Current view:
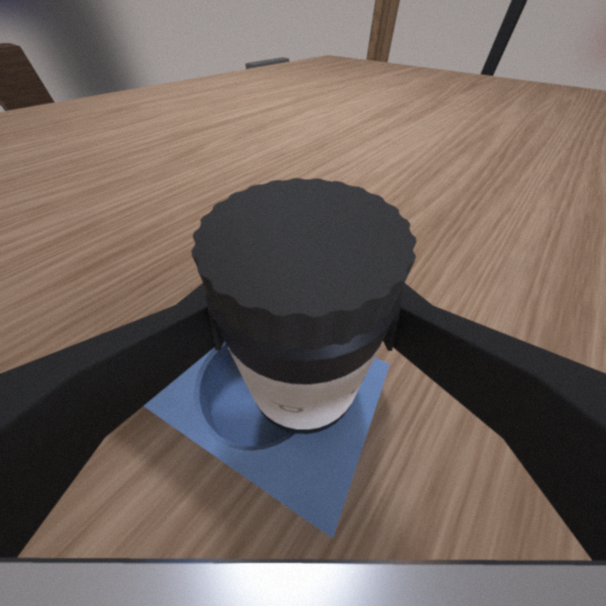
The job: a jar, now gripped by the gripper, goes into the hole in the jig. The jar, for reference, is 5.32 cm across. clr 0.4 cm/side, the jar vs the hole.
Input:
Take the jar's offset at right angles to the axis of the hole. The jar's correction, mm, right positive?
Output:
-23.1 mm
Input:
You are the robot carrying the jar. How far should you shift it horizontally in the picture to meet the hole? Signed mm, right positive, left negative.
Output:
-23.1 mm
